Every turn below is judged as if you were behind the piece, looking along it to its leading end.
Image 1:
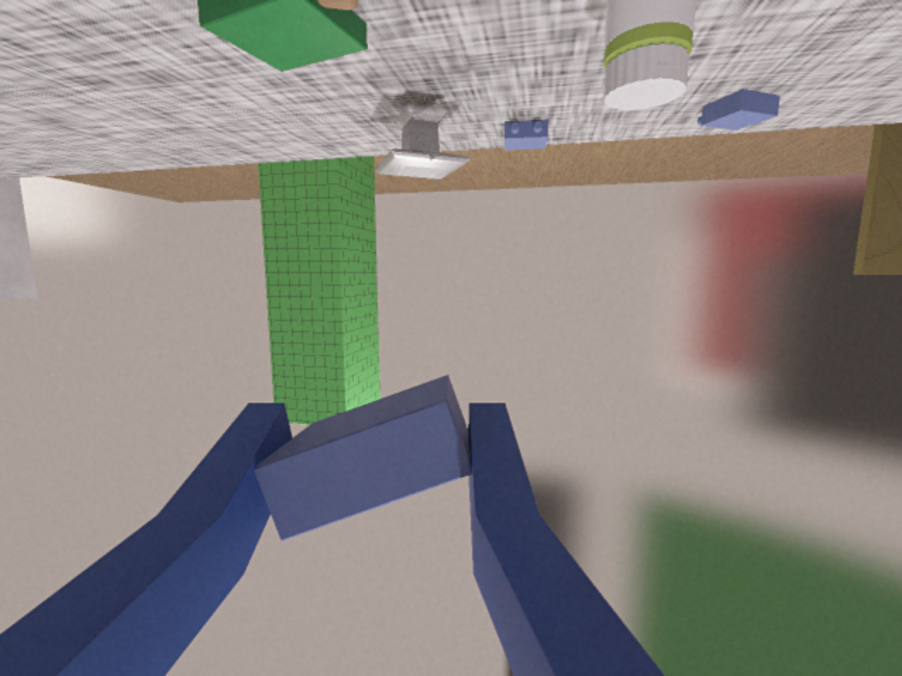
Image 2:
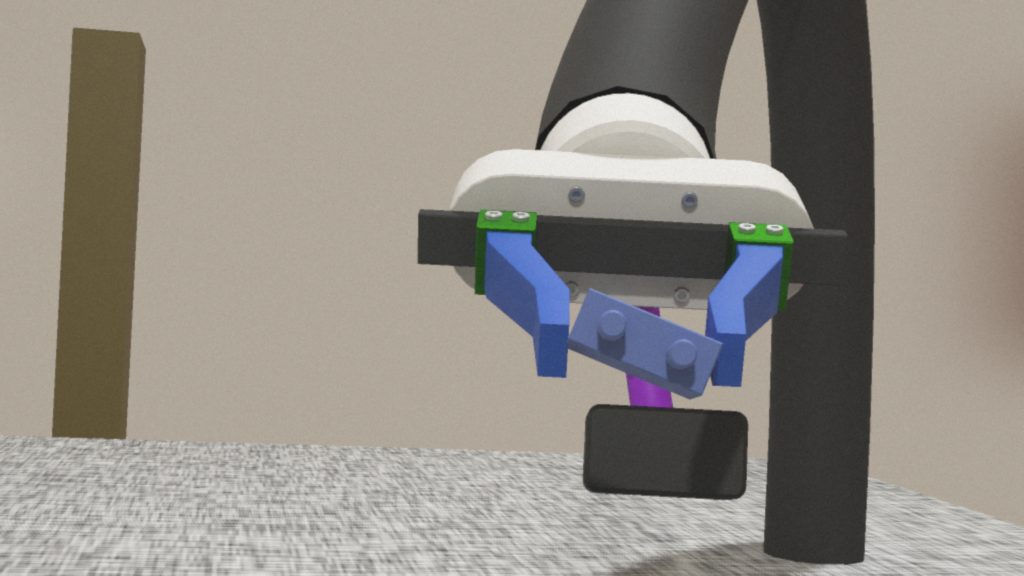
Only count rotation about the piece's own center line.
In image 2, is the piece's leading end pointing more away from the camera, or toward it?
Toward
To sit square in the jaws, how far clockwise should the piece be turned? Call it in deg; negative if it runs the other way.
+20
